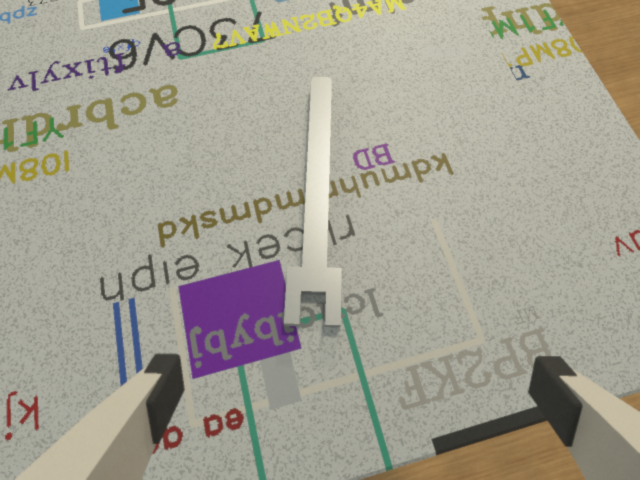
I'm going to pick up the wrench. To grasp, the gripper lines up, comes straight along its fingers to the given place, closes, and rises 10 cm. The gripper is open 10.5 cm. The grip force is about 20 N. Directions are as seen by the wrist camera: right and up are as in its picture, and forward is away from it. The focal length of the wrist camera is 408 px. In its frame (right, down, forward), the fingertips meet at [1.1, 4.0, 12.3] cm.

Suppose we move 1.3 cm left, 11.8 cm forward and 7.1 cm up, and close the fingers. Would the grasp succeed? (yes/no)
yes

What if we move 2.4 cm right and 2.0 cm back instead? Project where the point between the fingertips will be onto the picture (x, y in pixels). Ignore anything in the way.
[457, 398]

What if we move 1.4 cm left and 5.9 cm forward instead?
[312, 330]
